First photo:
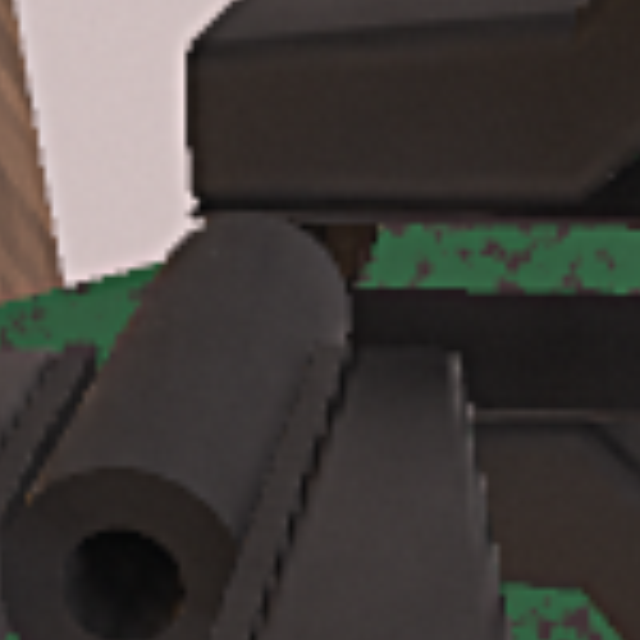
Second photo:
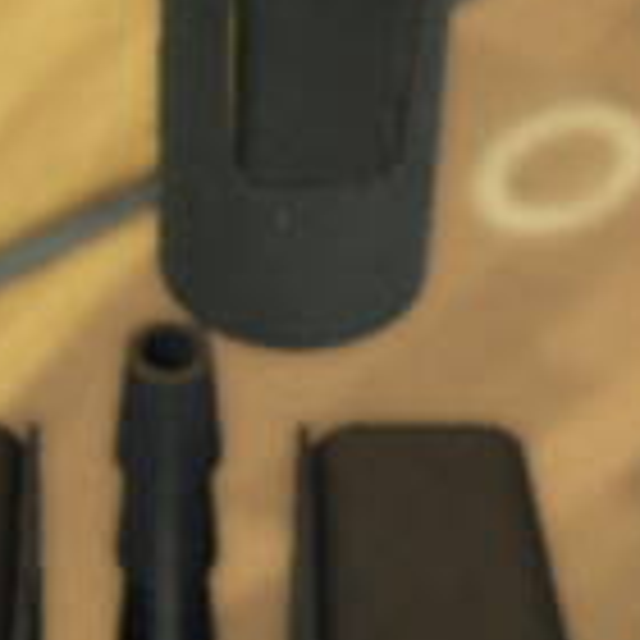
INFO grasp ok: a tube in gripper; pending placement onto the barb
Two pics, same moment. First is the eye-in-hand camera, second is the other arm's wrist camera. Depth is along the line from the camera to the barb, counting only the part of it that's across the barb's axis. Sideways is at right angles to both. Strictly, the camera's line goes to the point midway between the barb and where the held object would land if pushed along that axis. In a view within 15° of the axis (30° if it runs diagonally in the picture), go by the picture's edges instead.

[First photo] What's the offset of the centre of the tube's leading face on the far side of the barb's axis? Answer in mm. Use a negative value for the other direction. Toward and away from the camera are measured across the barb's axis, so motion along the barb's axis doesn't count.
-5.0
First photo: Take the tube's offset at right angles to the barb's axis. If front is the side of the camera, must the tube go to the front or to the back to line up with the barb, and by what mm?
To the back, 5.0 mm.
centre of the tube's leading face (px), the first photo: (251, 308)
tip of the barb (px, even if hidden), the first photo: (234, 352)
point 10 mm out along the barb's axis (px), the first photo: (207, 412)
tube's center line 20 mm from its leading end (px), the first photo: (190, 438)
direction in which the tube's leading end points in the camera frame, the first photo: [0.01, -0.30, 0.96]
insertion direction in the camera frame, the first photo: [0.00, -0.30, 0.96]
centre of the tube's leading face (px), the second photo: (292, 261)
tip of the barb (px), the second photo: (168, 350)
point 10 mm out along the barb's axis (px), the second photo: (171, 161)
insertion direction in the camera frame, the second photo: [-0.01, 0.67, 0.75]
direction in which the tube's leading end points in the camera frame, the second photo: [-0.01, 0.67, 0.74]
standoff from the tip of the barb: 6.9 mm
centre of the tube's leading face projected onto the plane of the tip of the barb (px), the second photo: (286, 388)
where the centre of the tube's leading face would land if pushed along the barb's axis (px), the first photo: (268, 270)
